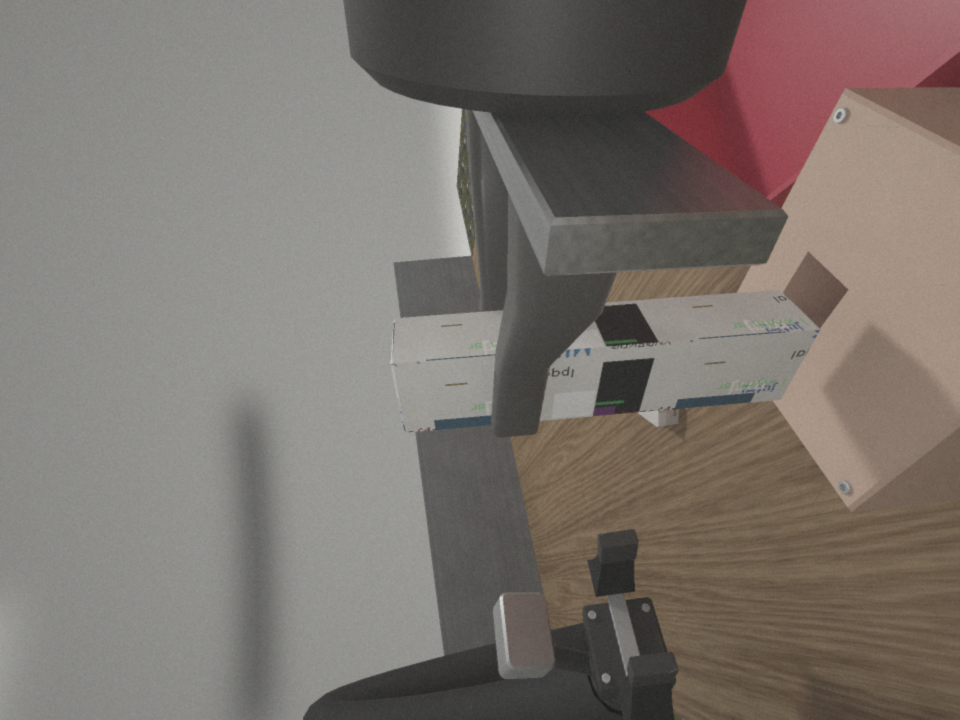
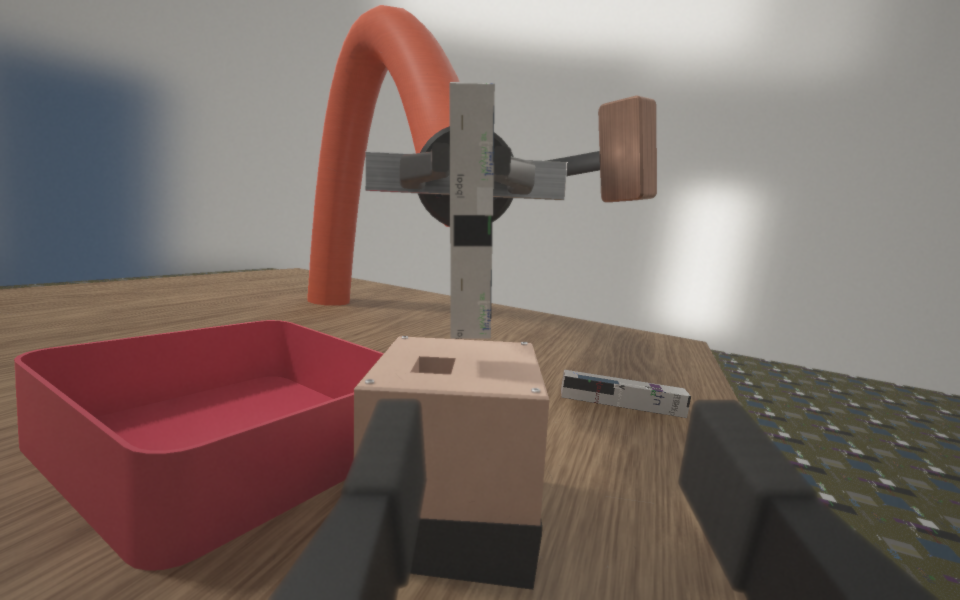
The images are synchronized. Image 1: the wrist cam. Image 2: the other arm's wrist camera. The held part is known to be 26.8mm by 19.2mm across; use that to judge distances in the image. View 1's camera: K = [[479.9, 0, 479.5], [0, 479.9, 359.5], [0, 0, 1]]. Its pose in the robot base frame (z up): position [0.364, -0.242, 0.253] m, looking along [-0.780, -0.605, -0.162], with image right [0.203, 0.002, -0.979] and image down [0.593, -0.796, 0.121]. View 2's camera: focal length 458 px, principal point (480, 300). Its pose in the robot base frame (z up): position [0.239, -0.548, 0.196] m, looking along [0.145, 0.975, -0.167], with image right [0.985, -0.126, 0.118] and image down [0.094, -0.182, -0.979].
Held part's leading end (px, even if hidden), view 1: (782, 345)
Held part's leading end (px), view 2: (469, 331)
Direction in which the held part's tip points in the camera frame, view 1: [1.00, -0.08, 0.05]
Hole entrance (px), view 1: (804, 304)
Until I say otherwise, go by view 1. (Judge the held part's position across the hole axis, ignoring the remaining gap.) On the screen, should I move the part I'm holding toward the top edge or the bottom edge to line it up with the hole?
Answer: top
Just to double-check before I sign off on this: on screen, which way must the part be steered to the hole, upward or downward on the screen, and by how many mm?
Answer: Upward, 12 mm
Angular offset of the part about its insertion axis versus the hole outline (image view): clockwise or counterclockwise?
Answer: counterclockwise
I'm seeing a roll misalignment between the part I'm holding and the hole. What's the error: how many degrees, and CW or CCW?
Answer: 5° CCW
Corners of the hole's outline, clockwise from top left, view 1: (808, 251), (848, 289), (800, 355), (768, 316)
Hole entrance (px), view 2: (434, 364)
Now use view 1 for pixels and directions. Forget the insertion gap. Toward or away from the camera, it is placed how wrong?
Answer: Too much toward the camera
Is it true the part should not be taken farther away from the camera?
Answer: No
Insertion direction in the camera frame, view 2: [-0.04, 0.99, 0.17]
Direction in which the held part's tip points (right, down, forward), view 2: [-0.01, 0.98, 0.21]
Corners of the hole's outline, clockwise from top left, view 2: (419, 356), (455, 358), (451, 374), (409, 372)
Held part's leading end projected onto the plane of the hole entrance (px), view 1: (838, 341)
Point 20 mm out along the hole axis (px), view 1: (747, 307)
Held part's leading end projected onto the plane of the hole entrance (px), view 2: (468, 366)
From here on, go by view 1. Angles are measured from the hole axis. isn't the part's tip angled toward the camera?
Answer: yes
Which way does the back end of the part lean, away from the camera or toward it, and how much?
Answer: Away from the camera, 3 degrees.
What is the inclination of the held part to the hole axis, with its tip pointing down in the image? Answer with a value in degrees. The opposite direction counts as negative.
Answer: -1
